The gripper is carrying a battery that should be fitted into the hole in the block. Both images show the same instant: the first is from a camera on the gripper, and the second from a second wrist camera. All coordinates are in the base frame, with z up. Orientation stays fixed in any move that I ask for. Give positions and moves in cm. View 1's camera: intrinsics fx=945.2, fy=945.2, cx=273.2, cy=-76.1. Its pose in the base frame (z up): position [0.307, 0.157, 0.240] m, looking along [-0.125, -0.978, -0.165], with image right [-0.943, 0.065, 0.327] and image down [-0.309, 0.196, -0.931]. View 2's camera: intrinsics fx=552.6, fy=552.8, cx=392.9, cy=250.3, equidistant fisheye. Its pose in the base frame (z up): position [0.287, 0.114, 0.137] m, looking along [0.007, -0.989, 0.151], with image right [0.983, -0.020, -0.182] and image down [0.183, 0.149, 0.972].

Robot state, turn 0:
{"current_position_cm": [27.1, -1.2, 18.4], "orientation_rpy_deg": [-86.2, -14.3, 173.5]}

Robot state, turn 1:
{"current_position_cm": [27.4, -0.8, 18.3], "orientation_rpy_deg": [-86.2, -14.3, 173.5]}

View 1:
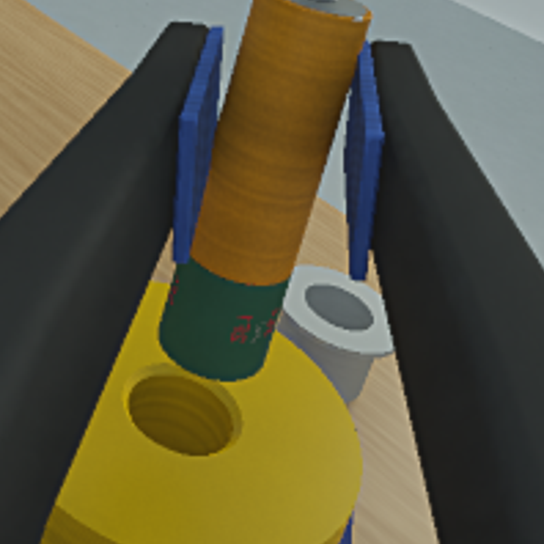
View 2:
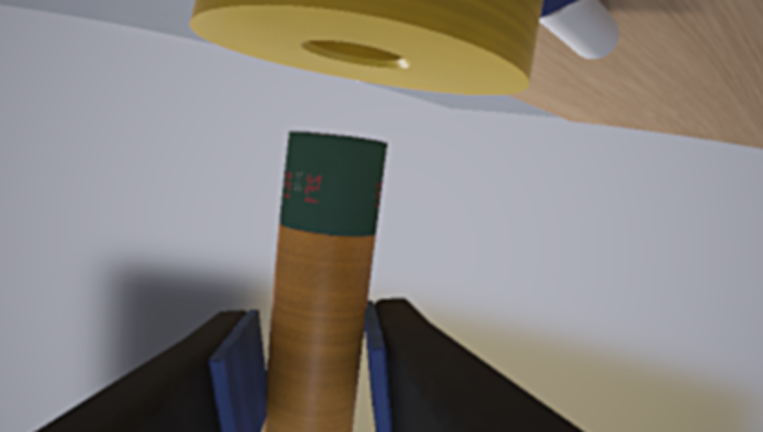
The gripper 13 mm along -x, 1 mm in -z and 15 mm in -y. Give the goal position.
[26.1, -2.3, 18.2]
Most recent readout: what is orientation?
[-86.2, -14.3, 173.5]
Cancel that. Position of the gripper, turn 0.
[27.1, -1.2, 18.4]
